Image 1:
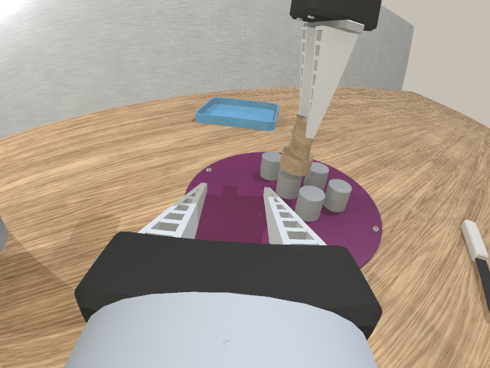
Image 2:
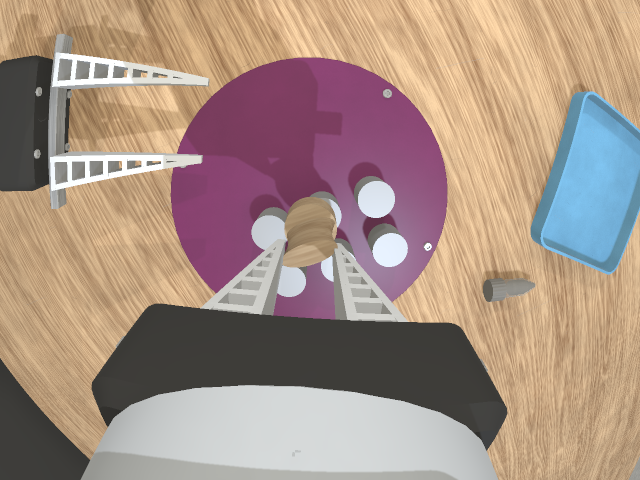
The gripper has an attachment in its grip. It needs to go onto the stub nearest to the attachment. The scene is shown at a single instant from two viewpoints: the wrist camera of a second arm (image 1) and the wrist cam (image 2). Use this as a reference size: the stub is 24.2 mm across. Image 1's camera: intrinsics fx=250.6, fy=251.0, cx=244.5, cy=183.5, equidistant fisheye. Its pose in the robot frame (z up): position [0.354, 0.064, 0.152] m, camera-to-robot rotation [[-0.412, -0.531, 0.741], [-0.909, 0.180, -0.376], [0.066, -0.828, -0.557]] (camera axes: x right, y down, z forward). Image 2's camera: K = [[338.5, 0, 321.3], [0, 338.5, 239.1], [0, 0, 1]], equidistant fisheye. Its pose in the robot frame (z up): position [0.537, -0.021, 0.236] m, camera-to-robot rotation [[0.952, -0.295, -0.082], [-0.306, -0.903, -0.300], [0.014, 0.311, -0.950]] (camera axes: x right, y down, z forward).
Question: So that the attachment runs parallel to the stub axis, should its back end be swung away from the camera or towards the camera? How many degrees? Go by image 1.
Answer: 1 degree towards
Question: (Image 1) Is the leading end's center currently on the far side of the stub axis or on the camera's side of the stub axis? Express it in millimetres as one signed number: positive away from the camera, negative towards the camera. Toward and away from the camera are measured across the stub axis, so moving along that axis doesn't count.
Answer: -6.6
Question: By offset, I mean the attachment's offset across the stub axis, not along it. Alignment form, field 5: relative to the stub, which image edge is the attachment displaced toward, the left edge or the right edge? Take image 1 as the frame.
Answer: Right edge
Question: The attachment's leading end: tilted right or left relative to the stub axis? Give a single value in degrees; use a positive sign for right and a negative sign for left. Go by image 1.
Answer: -4
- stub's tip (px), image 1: [290, 172]
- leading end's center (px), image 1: [294, 167]
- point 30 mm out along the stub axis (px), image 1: [295, 145]
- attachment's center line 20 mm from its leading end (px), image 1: [299, 149]
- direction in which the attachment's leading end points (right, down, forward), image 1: [-0.15, 0.82, 0.55]
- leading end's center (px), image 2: [311, 220]
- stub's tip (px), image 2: [322, 216]
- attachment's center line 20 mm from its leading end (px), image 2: [310, 232]
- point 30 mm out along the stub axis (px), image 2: [323, 229]
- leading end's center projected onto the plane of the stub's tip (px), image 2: [311, 216]
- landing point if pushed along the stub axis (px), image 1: [292, 176]
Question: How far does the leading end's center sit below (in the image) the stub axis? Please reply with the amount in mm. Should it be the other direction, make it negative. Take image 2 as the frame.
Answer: -0.1
